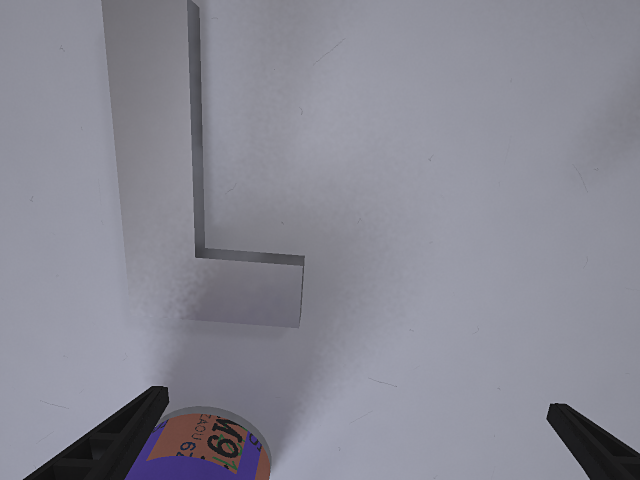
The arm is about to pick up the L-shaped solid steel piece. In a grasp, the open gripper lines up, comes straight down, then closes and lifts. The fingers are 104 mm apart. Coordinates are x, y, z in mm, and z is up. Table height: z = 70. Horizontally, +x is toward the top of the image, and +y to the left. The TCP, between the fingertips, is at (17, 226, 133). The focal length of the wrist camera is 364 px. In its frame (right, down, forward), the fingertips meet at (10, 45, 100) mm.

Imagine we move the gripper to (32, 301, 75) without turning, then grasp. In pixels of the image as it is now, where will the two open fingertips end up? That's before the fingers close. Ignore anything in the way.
(45, 266) and (291, 275)

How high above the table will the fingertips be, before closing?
5 mm

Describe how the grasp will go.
A finger hits the L-shaped solid steel piece on the way in.

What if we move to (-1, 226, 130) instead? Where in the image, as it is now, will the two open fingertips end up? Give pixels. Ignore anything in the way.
(182, 438) and (532, 453)

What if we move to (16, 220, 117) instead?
(208, 363) and (538, 377)
